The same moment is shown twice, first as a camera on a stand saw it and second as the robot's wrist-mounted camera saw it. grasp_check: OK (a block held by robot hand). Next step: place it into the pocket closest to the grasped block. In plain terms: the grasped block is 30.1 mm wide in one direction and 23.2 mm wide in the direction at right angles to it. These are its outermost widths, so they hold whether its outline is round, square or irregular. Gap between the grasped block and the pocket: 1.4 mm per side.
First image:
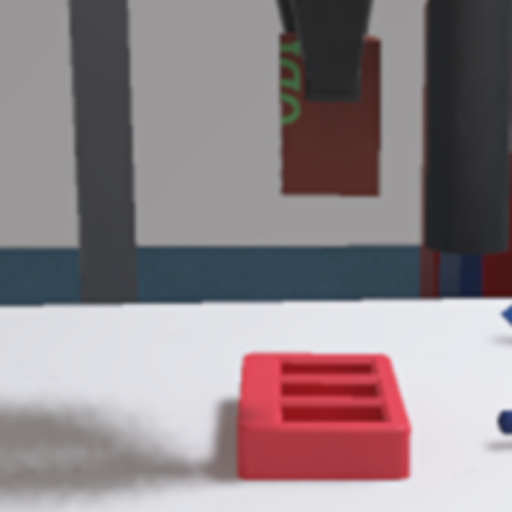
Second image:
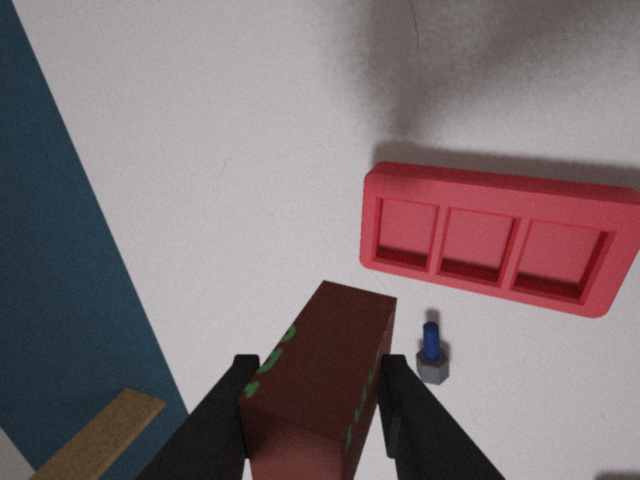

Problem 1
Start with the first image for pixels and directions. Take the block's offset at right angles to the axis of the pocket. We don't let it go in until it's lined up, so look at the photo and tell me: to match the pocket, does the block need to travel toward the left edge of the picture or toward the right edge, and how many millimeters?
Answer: Toward the right edge, 1.0 mm
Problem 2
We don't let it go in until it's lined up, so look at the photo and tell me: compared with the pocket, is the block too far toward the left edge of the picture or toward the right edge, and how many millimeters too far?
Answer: Toward the left edge, 1.0 mm
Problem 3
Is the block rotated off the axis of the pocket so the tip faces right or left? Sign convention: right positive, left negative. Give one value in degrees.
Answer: 0
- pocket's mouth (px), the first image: (332, 410)
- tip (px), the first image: (329, 191)
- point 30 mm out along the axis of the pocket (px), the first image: (332, 318)
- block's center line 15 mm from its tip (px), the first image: (329, 142)
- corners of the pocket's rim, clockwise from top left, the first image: (280, 400), (381, 400), (386, 420), (281, 420)
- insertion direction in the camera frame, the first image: [-0.04, 0.95, 0.30]
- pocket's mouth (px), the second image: (402, 235)
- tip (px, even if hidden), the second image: (357, 325)
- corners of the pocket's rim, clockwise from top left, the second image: (379, 199), (435, 208), (425, 269), (374, 258)
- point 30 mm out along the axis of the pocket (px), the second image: (388, 266)
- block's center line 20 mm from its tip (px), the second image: (334, 371)
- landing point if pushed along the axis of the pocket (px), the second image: (401, 233)
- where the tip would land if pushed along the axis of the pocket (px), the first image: (329, 410)
